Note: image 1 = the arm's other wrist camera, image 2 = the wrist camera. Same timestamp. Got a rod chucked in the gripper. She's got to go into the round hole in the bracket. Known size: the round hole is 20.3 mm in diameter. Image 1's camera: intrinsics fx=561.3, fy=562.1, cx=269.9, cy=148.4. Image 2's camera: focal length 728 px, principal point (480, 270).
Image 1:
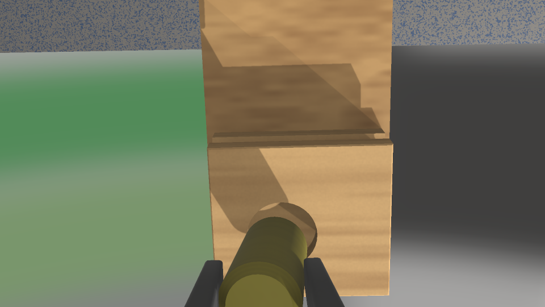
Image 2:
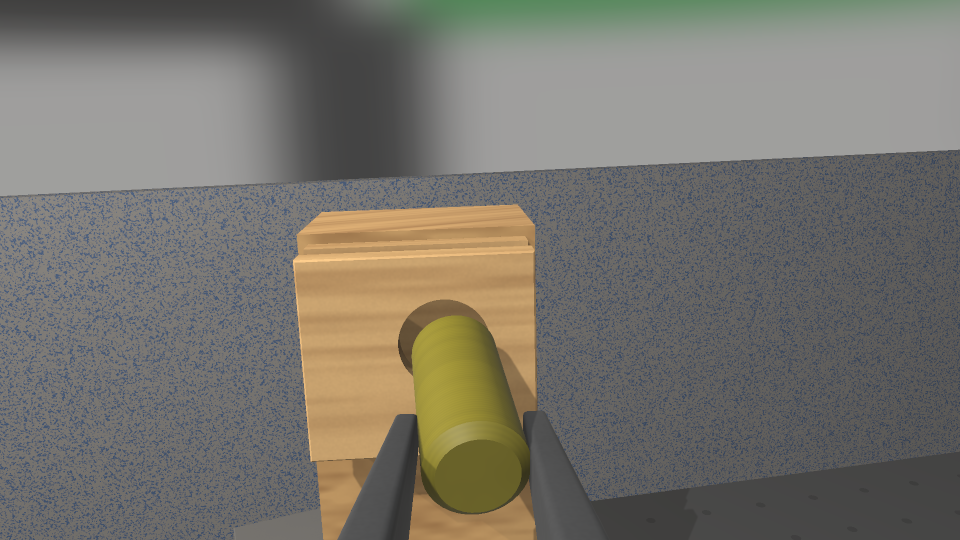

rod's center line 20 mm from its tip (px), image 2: (463, 399)
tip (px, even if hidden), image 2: (453, 349)
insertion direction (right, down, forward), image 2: [-0.06, -0.22, 0.97]
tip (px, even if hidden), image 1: (275, 246)
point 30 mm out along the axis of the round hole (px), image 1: (282, 287)
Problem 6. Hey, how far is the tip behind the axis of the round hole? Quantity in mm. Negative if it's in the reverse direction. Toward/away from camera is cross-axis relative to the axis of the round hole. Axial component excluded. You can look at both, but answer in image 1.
1
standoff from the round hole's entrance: 6 mm
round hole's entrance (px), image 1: (282, 235)
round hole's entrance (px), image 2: (444, 344)
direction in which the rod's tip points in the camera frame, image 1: [0.09, -0.11, 0.99]
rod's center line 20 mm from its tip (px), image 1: (269, 269)
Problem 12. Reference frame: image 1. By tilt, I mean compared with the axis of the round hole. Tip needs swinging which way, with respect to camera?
Toward the camera.
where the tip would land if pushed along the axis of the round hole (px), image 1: (275, 237)
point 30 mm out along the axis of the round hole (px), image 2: (445, 397)
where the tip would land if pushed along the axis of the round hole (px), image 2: (452, 341)
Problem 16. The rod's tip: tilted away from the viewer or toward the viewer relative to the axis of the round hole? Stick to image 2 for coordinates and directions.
toward
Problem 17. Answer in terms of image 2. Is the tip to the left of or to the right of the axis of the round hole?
right
